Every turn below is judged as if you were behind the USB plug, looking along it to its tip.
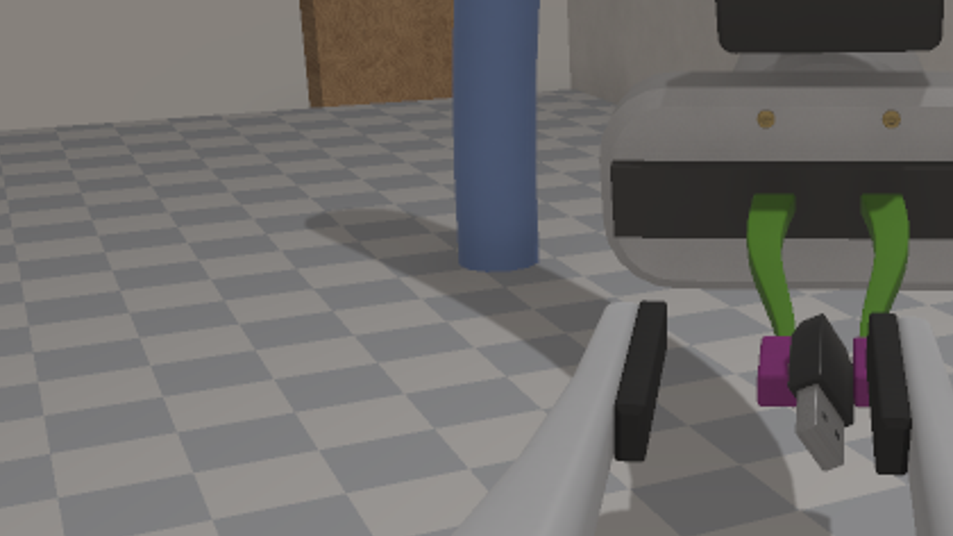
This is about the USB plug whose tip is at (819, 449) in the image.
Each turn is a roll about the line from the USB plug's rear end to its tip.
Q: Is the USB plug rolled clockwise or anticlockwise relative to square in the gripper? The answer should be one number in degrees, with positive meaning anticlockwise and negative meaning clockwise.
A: -27

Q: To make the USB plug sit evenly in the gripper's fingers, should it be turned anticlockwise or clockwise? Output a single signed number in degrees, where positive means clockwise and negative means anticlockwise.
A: -27
